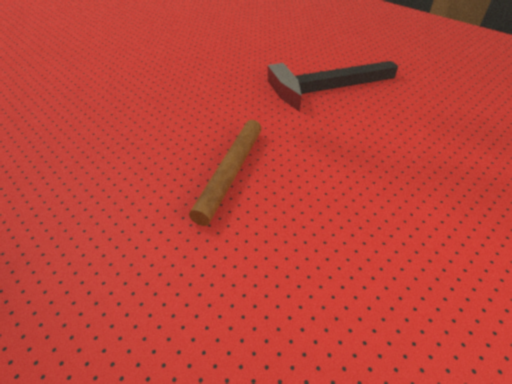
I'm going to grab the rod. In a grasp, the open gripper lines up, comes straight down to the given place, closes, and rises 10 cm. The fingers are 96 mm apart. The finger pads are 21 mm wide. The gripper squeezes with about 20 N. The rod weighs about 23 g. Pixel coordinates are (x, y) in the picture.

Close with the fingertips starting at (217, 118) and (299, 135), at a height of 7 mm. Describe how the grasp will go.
It's held firmly, and lifts cleanly.
